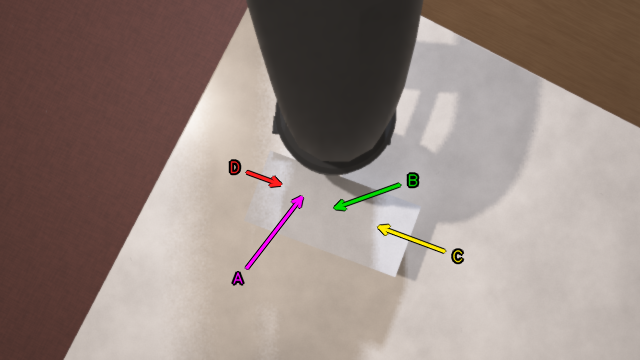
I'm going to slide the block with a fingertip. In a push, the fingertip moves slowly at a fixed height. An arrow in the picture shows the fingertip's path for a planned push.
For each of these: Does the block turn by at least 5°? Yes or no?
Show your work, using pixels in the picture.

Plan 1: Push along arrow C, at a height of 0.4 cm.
Center of mass: (331, 210)
Path: (443, 251) to (379, 227)
The line of the push goes through the center of mass.
That leaves almost no lever to turn it.
Answer: No
